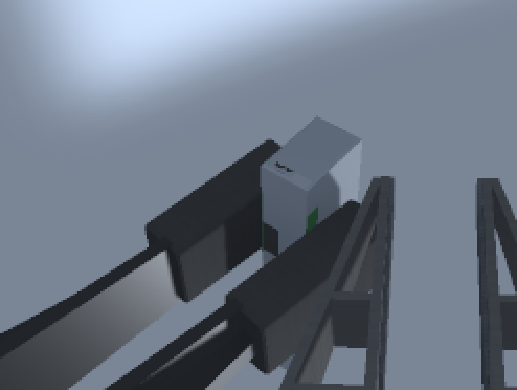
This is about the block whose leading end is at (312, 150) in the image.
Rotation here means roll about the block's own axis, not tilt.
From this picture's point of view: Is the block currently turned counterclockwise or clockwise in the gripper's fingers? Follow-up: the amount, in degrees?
counterclockwise, 9 degrees
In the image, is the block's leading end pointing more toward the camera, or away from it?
toward
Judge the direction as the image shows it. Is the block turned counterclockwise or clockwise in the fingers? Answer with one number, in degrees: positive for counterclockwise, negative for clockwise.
+9
